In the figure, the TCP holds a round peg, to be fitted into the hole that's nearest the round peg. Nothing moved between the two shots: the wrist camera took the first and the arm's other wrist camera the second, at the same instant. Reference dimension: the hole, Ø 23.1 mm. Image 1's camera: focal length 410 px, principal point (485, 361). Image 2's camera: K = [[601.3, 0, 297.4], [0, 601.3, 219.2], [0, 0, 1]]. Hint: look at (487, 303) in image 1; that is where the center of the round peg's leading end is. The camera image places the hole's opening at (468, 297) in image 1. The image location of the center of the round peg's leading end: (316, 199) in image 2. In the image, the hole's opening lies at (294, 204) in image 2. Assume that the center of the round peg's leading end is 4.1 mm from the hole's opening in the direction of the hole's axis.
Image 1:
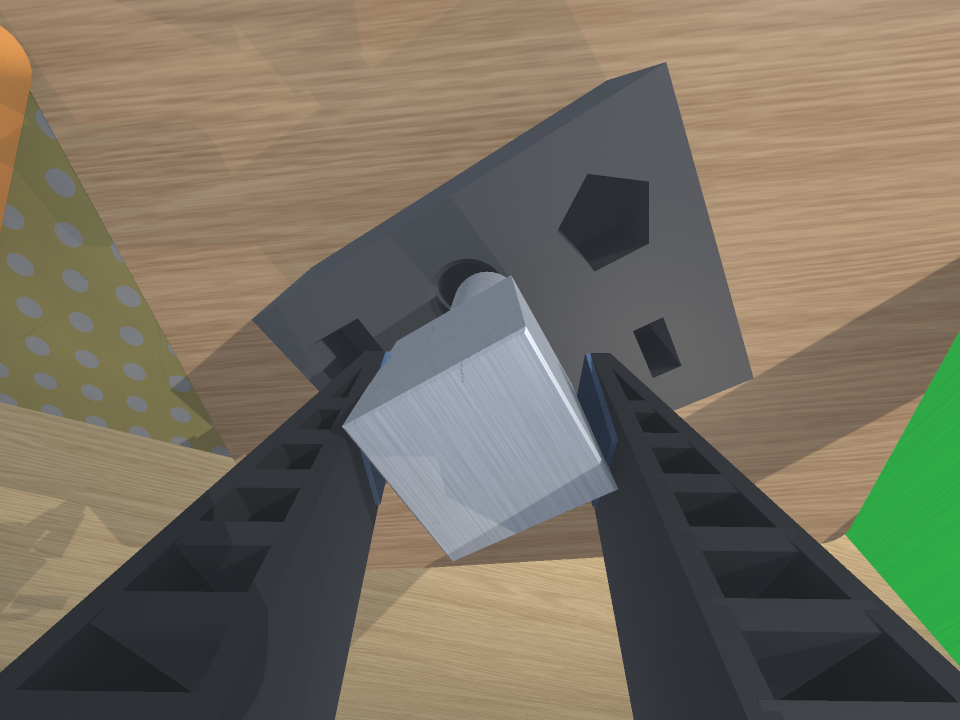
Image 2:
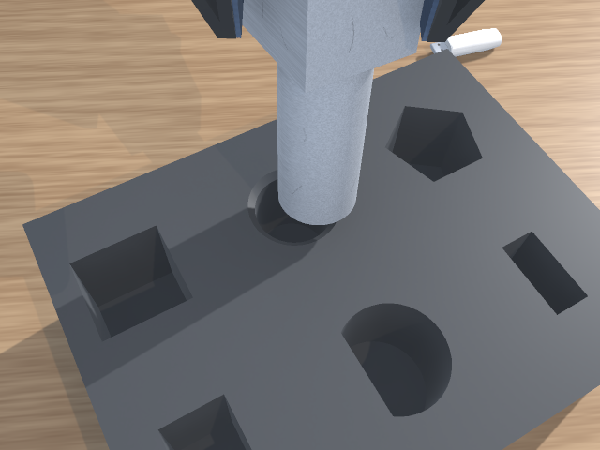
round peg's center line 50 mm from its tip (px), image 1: (486, 357)
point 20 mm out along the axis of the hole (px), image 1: (466, 322)
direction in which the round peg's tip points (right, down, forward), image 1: [0.01, -0.37, 0.93]
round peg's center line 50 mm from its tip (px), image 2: (326, 51)
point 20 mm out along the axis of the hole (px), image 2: (295, 164)
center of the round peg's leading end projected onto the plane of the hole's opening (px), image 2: (316, 207)
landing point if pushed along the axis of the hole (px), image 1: (487, 299)
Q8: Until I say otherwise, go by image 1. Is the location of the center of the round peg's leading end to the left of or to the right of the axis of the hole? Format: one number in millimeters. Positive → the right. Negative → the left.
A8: +6
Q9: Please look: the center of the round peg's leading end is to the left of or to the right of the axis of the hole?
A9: right
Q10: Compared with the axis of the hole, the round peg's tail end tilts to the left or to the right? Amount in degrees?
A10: left, 1°
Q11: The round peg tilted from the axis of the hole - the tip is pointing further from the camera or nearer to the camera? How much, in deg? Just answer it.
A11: further, 9°
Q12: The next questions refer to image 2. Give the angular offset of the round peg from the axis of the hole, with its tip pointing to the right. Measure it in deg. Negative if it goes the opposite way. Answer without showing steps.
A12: +1
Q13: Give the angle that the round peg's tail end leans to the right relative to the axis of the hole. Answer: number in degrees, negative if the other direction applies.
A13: -1
